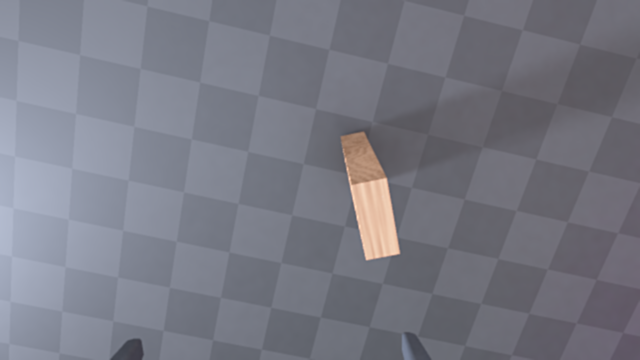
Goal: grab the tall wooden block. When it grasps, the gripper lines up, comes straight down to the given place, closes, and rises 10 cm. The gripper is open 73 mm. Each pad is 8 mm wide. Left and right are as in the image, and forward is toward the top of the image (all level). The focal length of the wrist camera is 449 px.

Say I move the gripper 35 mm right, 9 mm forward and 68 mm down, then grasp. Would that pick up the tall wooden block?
Yes.

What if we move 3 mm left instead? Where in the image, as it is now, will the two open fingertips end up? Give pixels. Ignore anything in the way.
[133, 347] and [392, 341]
